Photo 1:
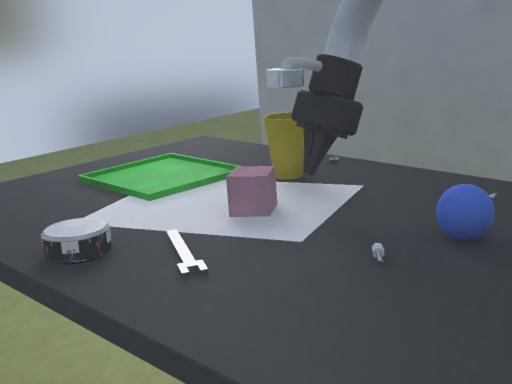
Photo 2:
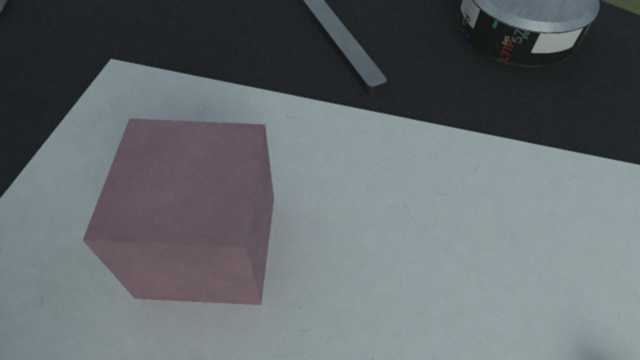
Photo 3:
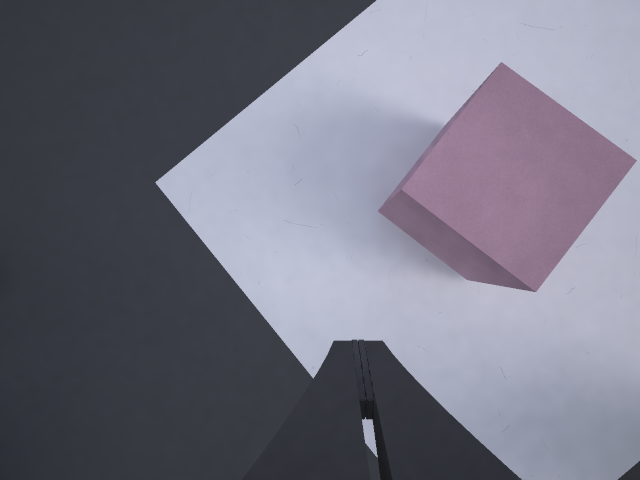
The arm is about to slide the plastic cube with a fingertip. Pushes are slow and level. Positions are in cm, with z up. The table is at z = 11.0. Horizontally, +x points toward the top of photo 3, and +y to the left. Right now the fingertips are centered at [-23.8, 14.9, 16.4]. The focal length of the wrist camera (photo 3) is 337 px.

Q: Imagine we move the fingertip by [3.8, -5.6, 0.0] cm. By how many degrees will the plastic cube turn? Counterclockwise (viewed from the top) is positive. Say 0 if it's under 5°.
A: 20
